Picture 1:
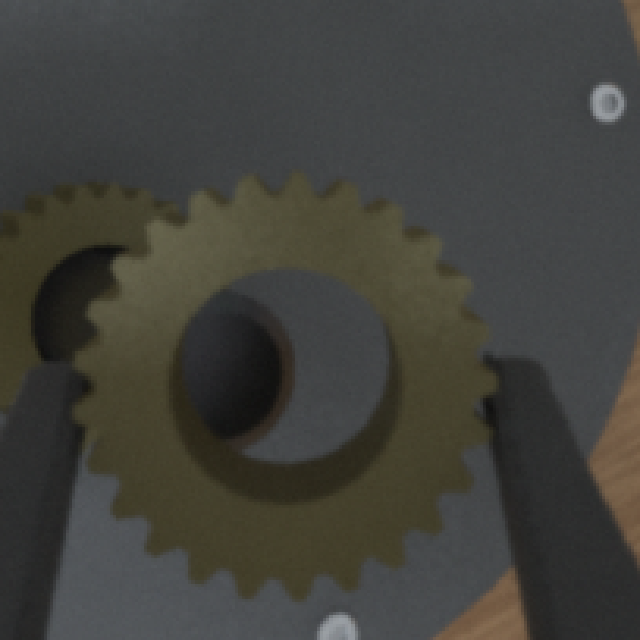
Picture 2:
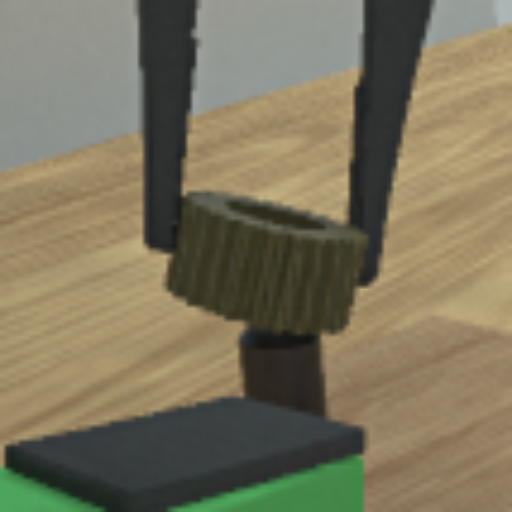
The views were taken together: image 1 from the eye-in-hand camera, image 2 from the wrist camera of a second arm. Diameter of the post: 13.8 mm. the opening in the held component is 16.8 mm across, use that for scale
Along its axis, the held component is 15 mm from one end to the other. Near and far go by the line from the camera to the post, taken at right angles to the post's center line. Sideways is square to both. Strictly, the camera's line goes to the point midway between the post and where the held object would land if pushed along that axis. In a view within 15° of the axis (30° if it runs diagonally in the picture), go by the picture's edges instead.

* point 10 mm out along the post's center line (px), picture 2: [273, 268]
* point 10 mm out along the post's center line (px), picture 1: [257, 393]
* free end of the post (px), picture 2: [278, 326]
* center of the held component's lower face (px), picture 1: [285, 358]
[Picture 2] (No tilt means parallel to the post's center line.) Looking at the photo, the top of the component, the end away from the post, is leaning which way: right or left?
right
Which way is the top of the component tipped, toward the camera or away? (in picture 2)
away
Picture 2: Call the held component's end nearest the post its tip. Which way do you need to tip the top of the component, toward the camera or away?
toward
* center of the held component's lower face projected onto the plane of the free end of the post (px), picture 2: [258, 333]
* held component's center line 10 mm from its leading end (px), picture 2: [269, 245]
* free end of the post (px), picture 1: [223, 376]
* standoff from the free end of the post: 5 mm
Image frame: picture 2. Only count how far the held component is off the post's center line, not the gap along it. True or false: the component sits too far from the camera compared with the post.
False
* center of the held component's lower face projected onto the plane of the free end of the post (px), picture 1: [268, 351]
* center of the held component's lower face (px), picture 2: [255, 305]
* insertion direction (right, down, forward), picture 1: [-0.35, 0.07, 0.94]
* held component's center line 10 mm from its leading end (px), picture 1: [285, 375]
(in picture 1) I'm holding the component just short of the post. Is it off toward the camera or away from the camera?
It's off away from the camera.
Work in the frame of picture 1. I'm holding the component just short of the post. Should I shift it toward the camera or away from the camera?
I should shift it toward the camera.
